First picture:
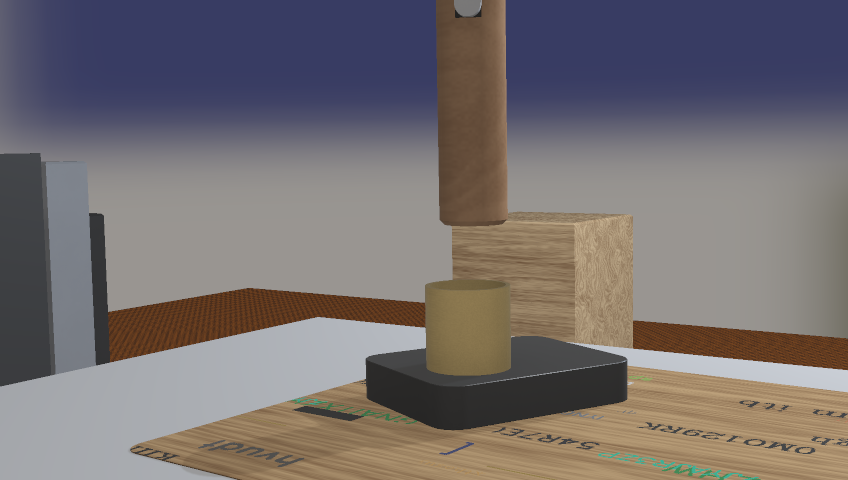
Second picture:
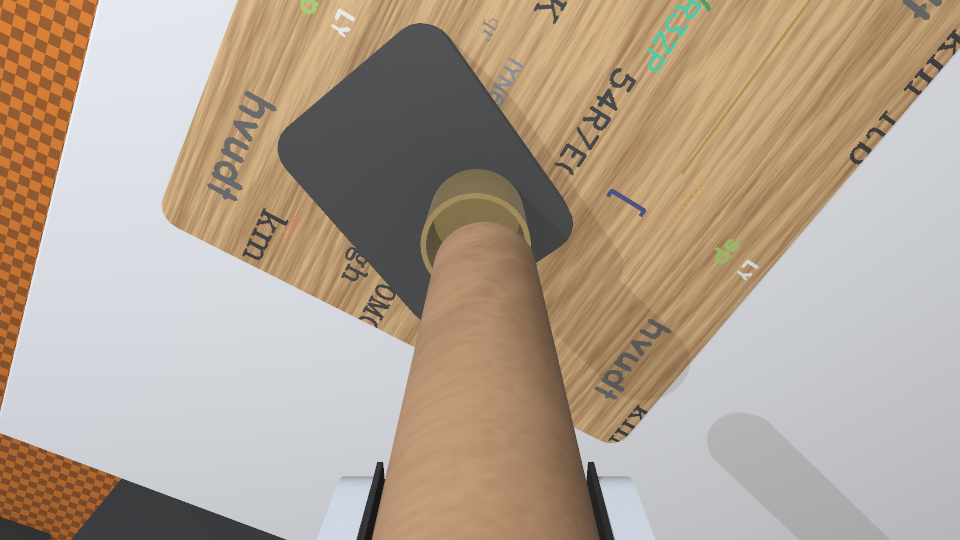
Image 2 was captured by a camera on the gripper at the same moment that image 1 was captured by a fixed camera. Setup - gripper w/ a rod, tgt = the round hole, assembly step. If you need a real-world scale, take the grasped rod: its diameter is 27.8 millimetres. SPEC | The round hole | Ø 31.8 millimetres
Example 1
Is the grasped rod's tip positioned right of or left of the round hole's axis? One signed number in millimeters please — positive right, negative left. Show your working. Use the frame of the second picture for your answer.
Leading end at [484, 268], round hole at [475, 246]
Gap along the axis ≈ 25.3 mm
Pushed straight in, it lands at [484, 237]
Its miss has a component of 8.9 px right
Scale that way ≈ 3.15 px/mm
Offset = 8.9 / 3.15 = 2.8 mm
=> +2.8
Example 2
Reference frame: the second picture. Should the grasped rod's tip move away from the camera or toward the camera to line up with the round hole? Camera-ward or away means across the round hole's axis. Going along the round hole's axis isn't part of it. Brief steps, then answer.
The second picture: leading end at [484, 268], round hole at [475, 246]
The first picture: leading end at [473, 224], round hole at [467, 284]
Let g be the gap along the axis, d the offset away from the second picture's camera, and s the offset to the right in the second picture
s ≈ 2.8 mm
In the second picture it looks 5.7 mm out along the axis: 0.34 g + 0.94 d - 0.02 s = 5.7
In the first picture it looks 24.7 mm out along the axis: 0.99 g + 0.01 d - 0.13 s = 24.7
Solving: g = 25.3 mm, d = -3.0 mm
=> away
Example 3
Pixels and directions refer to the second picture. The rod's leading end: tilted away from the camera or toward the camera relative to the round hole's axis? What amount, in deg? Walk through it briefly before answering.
If it were straight, the rod would be seen about 22° from end-on
It's seen about 22° from end-on
Its tail end leans 22 - 22 = 0°
=> 0 degrees
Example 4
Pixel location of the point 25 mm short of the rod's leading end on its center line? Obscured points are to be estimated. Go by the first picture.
[472, 162]
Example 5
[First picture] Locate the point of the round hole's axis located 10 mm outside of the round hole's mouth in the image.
[467, 260]
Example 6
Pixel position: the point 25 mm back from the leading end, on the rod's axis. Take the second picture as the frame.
[484, 308]
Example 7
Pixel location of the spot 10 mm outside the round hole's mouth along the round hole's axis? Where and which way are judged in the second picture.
[475, 258]
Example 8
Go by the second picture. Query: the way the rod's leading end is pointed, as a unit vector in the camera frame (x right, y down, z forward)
[0.01, -0.38, 0.92]
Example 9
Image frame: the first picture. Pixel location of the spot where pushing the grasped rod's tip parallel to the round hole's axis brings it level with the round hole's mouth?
[474, 285]
